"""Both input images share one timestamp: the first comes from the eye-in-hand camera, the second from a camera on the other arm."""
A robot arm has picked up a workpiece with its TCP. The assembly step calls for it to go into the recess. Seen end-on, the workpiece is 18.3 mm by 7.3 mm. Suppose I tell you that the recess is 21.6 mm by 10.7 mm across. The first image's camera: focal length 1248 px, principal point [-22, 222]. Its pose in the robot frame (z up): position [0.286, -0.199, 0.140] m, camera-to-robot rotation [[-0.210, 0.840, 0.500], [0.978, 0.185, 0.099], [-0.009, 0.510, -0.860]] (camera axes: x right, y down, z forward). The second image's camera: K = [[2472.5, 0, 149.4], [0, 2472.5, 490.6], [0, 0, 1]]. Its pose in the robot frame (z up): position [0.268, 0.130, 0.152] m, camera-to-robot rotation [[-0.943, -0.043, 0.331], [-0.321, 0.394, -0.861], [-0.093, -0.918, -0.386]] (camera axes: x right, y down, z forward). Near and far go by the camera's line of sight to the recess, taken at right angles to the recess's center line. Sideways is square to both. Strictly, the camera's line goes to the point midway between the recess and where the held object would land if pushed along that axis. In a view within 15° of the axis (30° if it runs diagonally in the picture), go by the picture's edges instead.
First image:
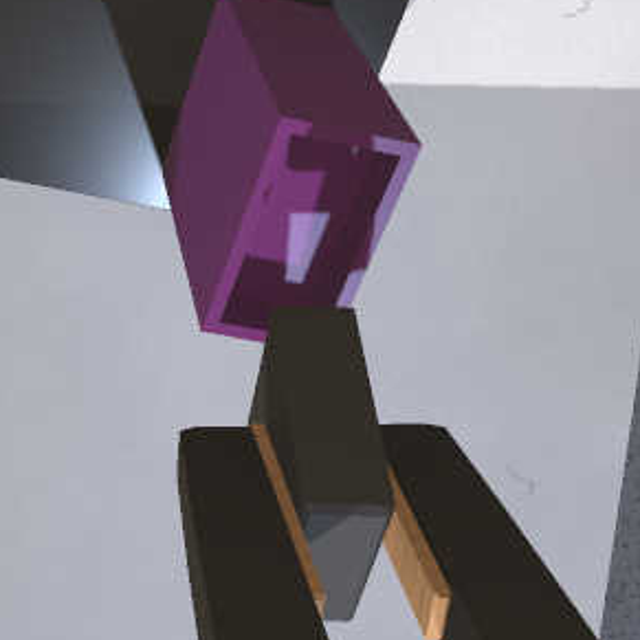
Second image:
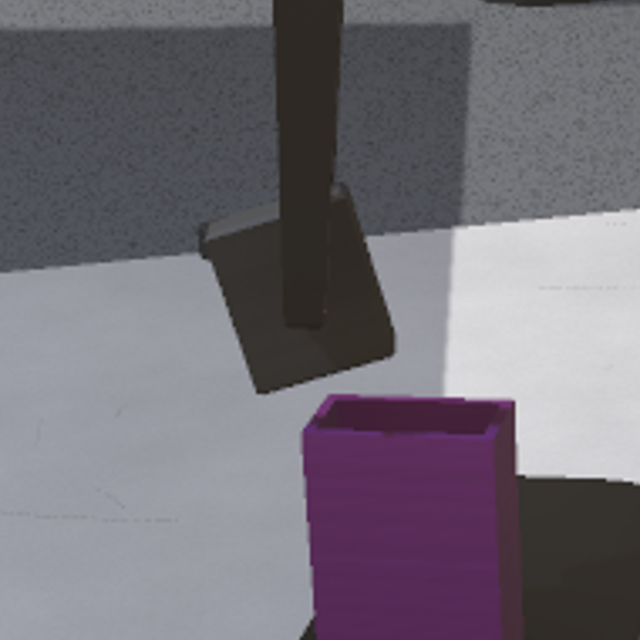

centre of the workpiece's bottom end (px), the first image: [296, 364]
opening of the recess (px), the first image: [306, 242]
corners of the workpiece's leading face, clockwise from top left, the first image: [278, 305], [344, 307], [313, 418], [253, 417]
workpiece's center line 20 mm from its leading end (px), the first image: [326, 550]
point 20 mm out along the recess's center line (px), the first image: [358, 369]
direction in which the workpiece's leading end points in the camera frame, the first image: [0.06, -0.70, 0.71]
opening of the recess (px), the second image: [408, 416]
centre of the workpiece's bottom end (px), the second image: [328, 369]
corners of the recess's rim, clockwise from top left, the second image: [336, 398], [500, 403], [483, 435], [314, 428]
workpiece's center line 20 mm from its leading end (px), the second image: [279, 222]
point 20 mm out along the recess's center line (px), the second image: [399, 266]
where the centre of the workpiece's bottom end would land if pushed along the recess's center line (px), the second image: [331, 416]
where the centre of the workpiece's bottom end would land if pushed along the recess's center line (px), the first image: [283, 325]
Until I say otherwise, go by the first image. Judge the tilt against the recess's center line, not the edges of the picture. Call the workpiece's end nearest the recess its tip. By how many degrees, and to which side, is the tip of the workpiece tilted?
8° to the right
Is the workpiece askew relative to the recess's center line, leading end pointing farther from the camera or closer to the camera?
closer
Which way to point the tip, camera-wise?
Away from the camera.
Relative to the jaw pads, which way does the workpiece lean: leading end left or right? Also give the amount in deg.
right, 4°
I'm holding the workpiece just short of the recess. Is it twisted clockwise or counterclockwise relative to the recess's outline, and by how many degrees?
Counterclockwise, 13 degrees.
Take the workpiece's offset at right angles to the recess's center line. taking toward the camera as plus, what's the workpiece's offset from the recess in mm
-9 mm
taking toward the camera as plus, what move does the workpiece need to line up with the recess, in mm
+9 mm
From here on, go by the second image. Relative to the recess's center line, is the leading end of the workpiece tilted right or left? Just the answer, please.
right
